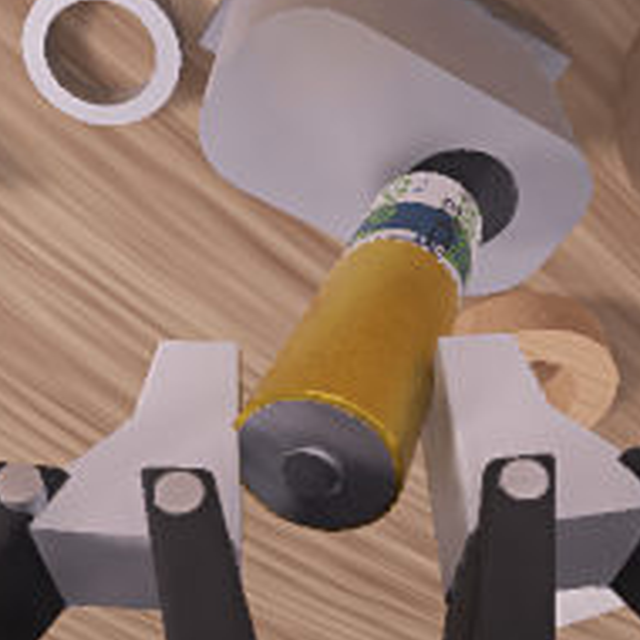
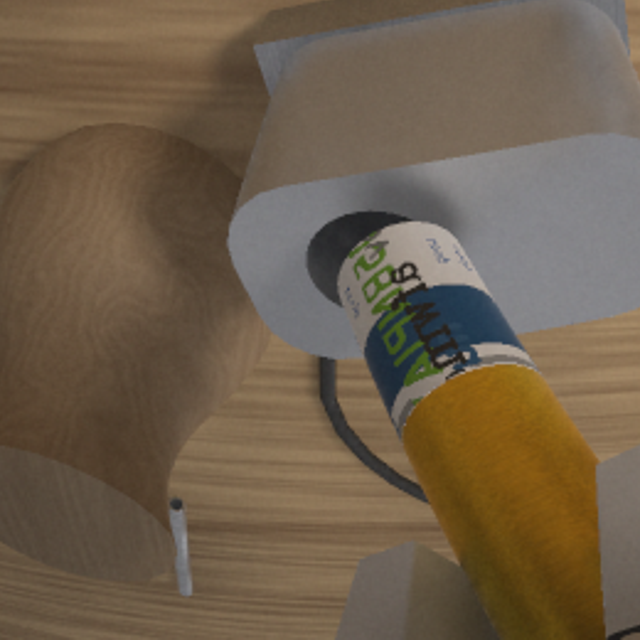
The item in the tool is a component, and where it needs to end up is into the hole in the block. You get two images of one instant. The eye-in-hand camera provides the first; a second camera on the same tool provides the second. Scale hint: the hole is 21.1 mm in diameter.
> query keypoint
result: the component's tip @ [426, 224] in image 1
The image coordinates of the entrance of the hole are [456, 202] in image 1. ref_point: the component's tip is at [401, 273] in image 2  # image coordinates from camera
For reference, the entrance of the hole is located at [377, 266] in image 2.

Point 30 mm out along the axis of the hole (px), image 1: [479, 320]
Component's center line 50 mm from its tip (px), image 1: [350, 389]
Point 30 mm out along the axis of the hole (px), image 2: [368, 434]
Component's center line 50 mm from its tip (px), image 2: [571, 579]
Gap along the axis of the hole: 5.8 mm
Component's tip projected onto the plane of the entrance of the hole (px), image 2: [402, 245]
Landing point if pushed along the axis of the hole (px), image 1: [423, 204]
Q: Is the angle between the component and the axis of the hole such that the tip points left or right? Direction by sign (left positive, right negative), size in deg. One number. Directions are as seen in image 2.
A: +19
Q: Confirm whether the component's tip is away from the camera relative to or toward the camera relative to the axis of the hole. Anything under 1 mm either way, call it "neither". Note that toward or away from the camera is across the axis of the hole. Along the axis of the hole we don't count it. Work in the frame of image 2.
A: Toward
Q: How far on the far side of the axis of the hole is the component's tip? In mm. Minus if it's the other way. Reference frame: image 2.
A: -4.5
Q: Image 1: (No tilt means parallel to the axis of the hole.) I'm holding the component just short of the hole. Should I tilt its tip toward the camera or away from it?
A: Toward the camera.
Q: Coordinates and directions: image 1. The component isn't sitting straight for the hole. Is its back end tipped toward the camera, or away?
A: Toward
